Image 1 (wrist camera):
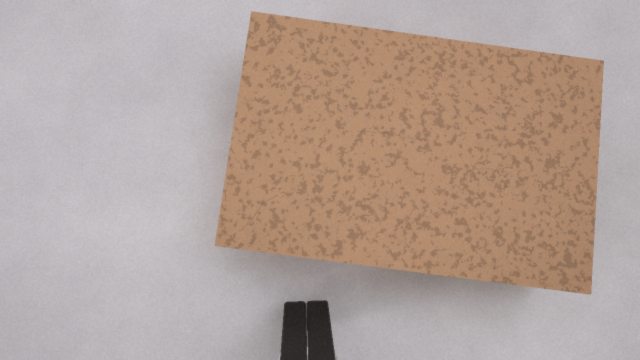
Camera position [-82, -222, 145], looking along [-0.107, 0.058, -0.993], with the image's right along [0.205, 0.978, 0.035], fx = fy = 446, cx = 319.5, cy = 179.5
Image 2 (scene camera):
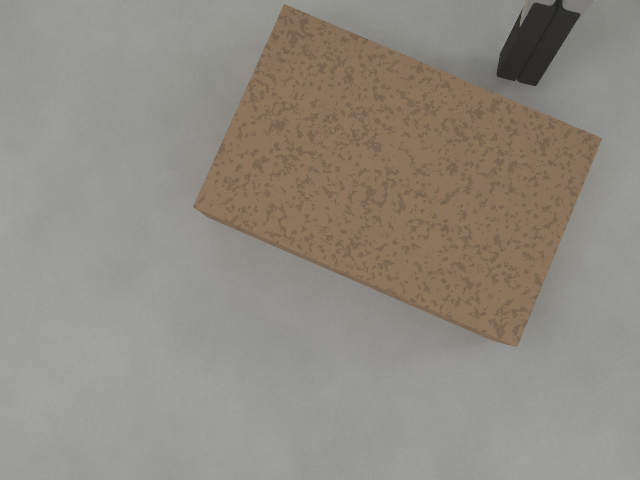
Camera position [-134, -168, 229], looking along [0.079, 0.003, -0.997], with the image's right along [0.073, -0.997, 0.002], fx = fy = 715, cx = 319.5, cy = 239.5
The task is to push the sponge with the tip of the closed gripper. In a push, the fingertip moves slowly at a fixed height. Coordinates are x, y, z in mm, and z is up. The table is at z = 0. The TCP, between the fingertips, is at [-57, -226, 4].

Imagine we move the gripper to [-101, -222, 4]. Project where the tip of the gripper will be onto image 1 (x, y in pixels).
[291, 174]

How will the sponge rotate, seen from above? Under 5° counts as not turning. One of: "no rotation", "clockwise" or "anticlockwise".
clockwise
